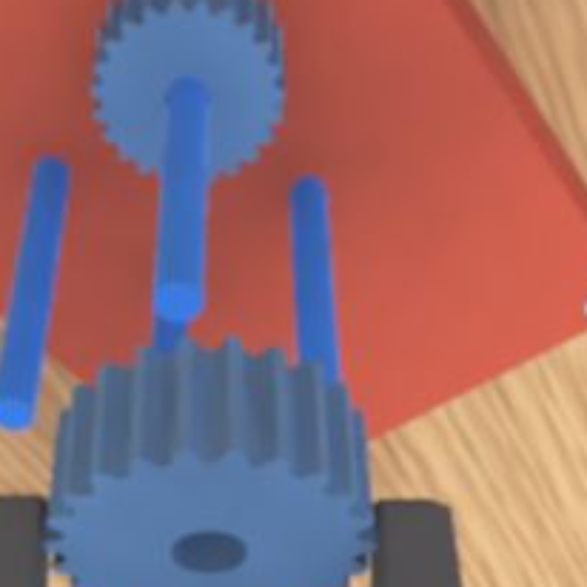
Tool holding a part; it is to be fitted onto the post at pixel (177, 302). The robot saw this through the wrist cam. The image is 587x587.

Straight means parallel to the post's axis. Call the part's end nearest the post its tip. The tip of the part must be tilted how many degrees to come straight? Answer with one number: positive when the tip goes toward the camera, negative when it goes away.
-4°
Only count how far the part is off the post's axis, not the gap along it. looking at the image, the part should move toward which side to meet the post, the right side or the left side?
the left side
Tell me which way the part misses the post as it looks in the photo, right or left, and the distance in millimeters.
Right, 3.8 millimeters
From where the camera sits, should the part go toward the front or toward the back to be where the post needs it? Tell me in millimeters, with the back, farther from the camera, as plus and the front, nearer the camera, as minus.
+14.3 mm
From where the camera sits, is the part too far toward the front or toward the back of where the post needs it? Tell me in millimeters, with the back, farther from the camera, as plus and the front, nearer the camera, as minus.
-14.3 mm
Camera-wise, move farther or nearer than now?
Farther
